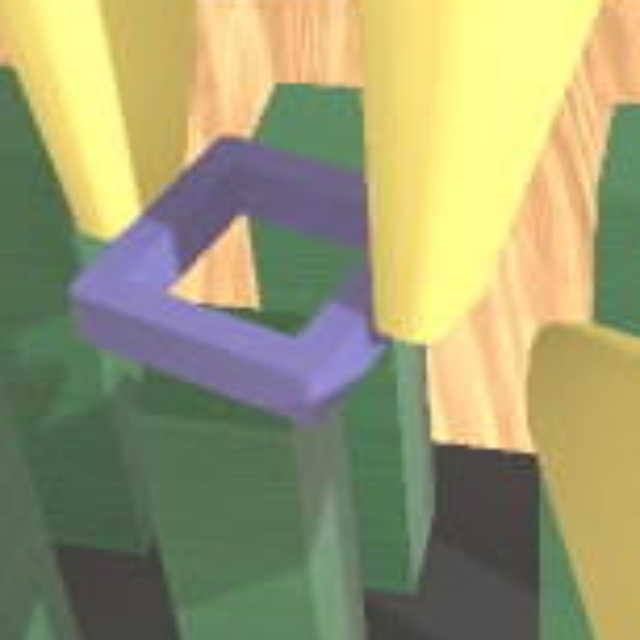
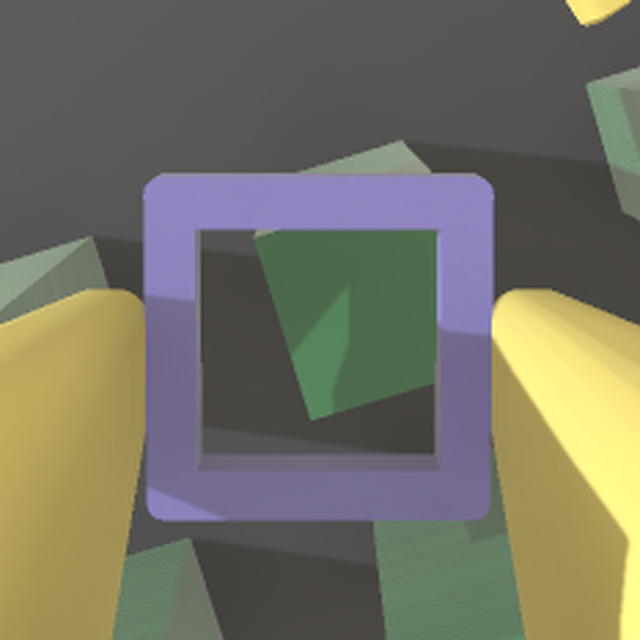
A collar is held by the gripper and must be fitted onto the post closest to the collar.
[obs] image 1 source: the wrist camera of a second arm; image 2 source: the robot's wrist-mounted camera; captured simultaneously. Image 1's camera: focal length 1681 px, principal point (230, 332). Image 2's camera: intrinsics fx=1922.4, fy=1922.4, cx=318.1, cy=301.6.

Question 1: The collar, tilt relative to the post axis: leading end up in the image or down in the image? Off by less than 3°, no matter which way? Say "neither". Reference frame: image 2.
neither

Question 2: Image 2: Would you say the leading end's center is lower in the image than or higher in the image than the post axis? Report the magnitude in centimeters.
0.15 cm lower

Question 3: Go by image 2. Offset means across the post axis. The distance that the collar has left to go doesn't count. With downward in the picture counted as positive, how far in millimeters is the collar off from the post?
+1.5 mm

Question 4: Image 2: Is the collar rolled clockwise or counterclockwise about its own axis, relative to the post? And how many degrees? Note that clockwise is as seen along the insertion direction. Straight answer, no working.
17.1° clockwise

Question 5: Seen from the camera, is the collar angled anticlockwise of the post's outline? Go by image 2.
No
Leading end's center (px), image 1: (271, 296)
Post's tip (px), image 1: (231, 363)
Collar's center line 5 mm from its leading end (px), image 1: (264, 248)
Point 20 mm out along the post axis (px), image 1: (198, 172)
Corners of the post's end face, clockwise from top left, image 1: (177, 300), (330, 316), (289, 431), (127, 411)
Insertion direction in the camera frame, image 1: [0.12, 0.73, 0.67]
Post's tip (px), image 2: (374, 301)
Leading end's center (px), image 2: (318, 338)
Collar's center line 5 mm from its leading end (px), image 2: (318, 350)
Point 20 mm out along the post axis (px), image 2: (384, 344)
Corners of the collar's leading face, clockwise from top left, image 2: (150, 172), (486, 172), (482, 501), (154, 501)
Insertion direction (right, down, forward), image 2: [0.00, -0.13, 0.99]
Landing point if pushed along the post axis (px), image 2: (318, 322)
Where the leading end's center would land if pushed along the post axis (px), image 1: (281, 366)
